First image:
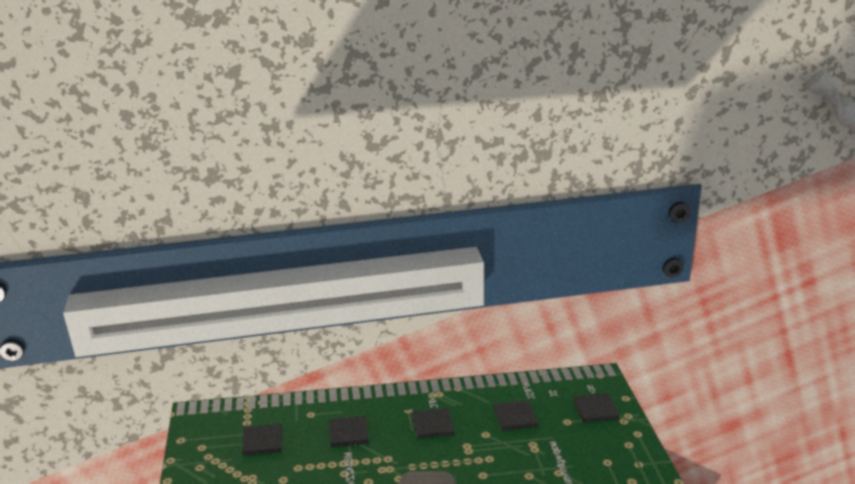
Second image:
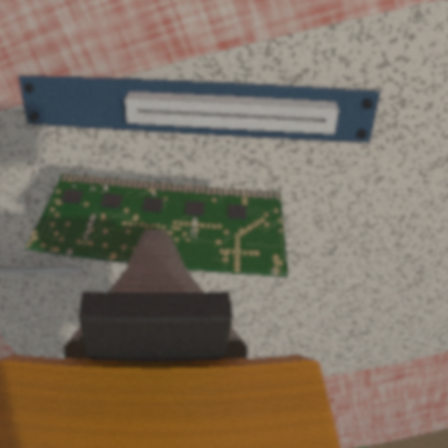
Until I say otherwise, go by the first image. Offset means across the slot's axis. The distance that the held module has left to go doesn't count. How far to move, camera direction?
6.5 mm away from the camera.
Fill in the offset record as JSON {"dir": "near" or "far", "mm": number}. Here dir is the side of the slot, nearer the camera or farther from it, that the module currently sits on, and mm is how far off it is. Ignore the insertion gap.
{"dir": "near", "mm": 6.5}
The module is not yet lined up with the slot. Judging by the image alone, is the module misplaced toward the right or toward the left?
Toward the right
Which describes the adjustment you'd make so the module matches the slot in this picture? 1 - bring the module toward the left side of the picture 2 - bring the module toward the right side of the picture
1
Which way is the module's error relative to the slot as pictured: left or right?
Right
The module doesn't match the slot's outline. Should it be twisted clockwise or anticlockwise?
anticlockwise
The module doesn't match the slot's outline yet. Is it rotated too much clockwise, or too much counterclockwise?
It's rotated too much clockwise.
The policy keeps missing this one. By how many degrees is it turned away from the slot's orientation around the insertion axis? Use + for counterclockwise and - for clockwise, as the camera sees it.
-2°
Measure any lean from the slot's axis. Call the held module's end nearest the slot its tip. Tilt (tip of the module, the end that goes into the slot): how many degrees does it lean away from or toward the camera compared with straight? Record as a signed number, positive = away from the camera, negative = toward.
2°
